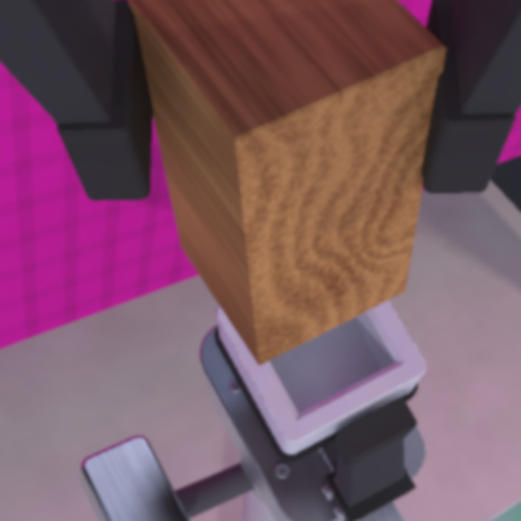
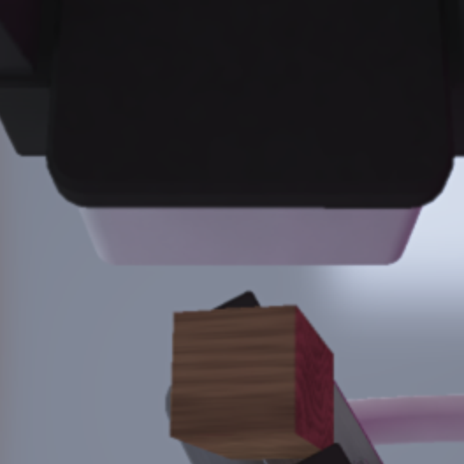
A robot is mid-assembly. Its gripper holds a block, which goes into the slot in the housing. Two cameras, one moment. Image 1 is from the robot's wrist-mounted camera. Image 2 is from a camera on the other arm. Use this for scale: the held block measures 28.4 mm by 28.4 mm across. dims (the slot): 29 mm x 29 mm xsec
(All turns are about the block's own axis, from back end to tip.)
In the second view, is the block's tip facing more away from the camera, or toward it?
Toward
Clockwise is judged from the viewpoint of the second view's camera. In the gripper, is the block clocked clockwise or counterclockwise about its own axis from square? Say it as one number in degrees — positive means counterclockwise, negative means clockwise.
-29
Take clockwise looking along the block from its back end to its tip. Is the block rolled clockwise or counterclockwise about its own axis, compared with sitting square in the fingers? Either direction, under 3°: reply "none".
Counterclockwise
